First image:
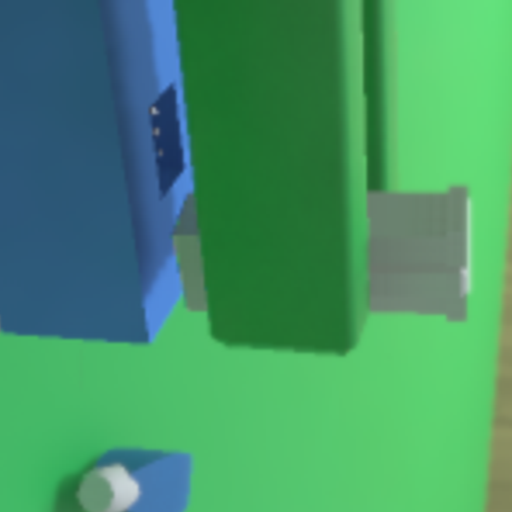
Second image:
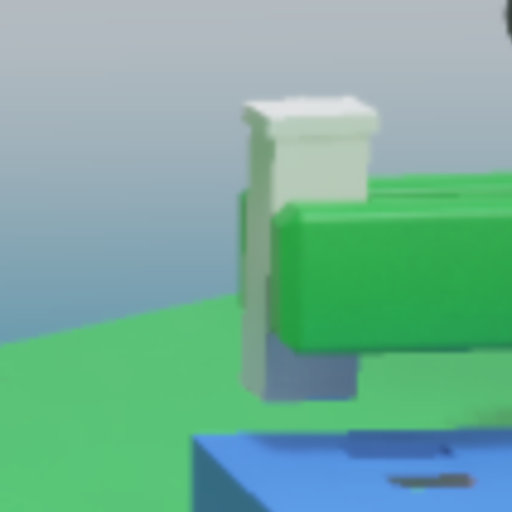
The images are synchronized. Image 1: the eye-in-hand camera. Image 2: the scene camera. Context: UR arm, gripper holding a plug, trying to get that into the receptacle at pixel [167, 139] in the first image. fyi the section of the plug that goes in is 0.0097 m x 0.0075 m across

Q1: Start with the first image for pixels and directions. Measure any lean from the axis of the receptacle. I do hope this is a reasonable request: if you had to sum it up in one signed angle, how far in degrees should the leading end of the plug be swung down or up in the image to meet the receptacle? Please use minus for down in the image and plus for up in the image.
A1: +3°

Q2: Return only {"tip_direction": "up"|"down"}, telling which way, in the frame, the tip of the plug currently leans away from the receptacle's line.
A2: {"tip_direction": "down"}

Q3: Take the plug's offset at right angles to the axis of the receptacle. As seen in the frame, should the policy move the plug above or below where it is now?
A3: Above

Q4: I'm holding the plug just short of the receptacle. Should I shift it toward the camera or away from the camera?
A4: I should shift it away from the camera.

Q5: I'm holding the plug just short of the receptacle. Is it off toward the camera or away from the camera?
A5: It's off toward the camera.

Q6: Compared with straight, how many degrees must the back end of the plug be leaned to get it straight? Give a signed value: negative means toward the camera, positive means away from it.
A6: -4°

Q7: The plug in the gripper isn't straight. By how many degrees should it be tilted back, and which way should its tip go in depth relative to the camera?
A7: 4°, tip away from the camera

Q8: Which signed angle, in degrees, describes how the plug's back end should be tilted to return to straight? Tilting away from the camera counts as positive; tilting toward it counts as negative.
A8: -4°
